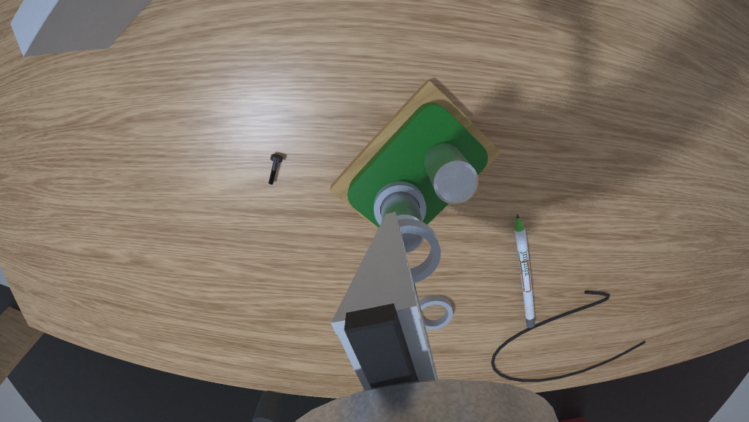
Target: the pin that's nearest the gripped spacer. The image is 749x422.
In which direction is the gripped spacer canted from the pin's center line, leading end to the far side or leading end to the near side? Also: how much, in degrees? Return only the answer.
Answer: 0 degrees
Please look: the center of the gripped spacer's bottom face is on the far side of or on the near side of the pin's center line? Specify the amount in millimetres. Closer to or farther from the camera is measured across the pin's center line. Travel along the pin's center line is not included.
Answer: Near side, 0.1 mm
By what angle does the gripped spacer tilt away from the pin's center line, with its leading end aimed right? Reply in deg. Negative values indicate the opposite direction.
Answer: 0
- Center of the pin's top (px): (403, 236)
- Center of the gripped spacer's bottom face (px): (406, 248)
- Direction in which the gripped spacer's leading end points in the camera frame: [0.01, -0.40, 0.91]
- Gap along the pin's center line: 14.4 mm
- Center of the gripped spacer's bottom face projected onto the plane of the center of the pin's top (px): (404, 235)
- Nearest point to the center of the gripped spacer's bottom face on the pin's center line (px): (405, 248)
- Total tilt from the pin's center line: 0 degrees
